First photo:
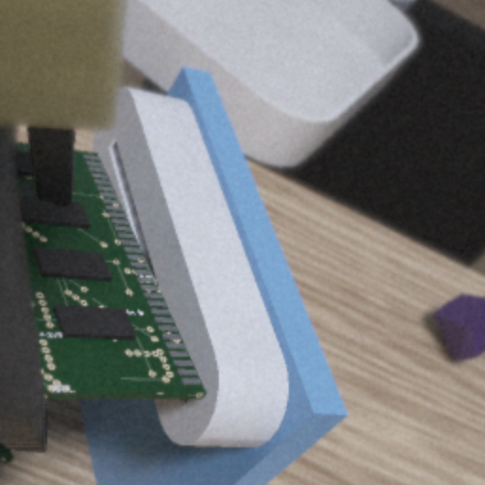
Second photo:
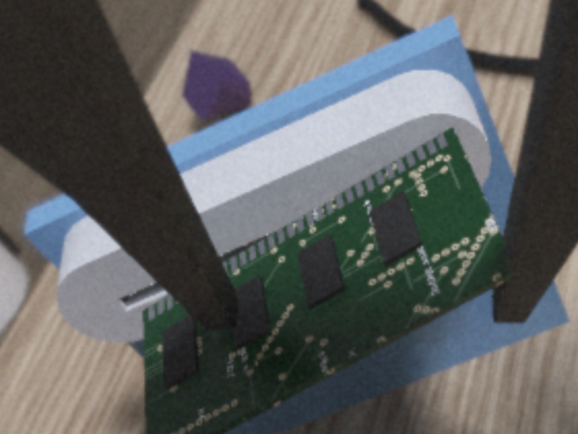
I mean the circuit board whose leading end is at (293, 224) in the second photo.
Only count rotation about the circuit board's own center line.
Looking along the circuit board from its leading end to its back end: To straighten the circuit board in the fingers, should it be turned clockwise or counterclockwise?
Counterclockwise
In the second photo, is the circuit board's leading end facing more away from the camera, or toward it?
Away
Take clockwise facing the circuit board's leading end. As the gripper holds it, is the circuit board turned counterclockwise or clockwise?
Clockwise
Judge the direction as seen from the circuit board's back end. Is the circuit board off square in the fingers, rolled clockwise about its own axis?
No
